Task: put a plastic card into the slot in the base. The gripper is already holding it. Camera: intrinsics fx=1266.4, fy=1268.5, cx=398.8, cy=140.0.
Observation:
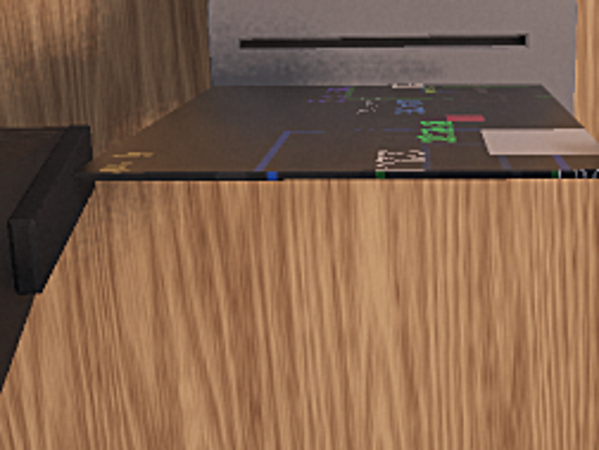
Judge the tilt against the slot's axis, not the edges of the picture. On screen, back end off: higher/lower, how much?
Higher, 9°
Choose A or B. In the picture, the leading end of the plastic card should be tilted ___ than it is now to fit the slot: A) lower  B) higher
B
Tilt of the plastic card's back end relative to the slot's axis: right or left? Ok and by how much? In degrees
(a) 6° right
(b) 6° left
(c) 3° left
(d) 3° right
c
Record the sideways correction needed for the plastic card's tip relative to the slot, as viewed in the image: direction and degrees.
Left, 3°
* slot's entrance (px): (382, 43)
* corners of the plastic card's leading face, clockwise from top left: (221, 86), (532, 84), (532, 89), (221, 91)
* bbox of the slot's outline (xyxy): [241, 36, 522, 49]
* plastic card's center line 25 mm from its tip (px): (370, 104)
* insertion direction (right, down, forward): [-0.03, -0.29, 0.96]
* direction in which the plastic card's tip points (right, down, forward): [0.01, -0.14, 0.99]
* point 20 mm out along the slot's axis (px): (384, 68)
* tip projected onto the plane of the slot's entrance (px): (374, 41)
